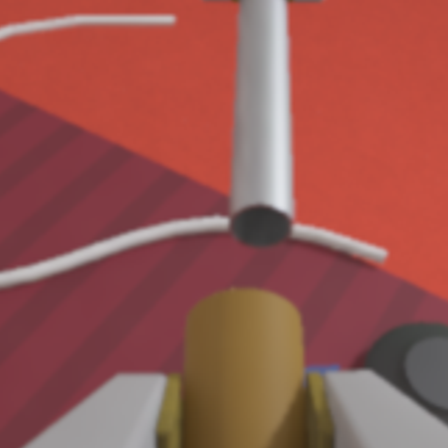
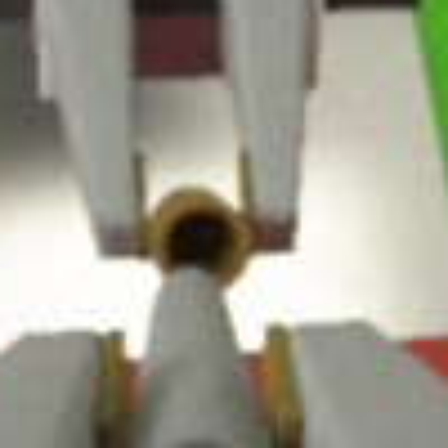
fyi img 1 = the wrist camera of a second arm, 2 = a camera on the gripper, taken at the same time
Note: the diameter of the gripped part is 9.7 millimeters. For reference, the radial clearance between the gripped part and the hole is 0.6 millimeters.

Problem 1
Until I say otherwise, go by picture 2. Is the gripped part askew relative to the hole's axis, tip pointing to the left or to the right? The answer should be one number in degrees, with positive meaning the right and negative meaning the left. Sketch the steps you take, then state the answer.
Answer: Tip at (189, 308)
50 mm back along its center line: (194, 383)
If it were straight, that would be at (212, 382)
The difference has a component of 18.5 px to the left
At about 11.65 px/mm, that's 18.5 / 11.65 = 1.6 mm
Its back end leans asin(1.6 / 50) = 2° that way, so its tip points to the right
Answer: 2
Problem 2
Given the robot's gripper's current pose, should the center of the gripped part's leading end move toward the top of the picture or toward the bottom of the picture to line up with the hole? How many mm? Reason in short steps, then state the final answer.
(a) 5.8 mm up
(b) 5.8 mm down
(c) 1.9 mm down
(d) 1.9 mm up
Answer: Tip at (189, 308), hole at (202, 246)
Gap along the axis ≈ 22.5 mm
Pushed straight in, it lands at (182, 288)
Its miss has a component of 41.2 px toward the bottom of the picture
Scale that way ≈ 7.15 px/mm
Offset = 41.2 / 7.15 = 5.8 mm
Answer: a
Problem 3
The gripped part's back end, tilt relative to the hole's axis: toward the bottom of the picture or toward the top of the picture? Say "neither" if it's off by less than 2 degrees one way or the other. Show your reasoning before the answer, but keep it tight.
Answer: Tip at (189, 308)
50 mm back along its center line: (194, 383)
If it were straight, that would be at (212, 382)
The difference has a component of 1.1 px toward the bottom of the picture
At about 11.38 px/mm, that's 1.1 / 11.38 = 0.1 mm
Its back end leans asin(0.1 / 50) = 0° that way
Answer: neither
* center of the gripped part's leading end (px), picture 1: (261, 226)
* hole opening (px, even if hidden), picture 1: (243, 323)
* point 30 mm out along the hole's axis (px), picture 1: (241, 165)
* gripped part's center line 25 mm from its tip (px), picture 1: (261, 122)
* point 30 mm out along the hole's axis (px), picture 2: (214, 267)
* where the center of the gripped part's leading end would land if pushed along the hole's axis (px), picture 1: (265, 348)
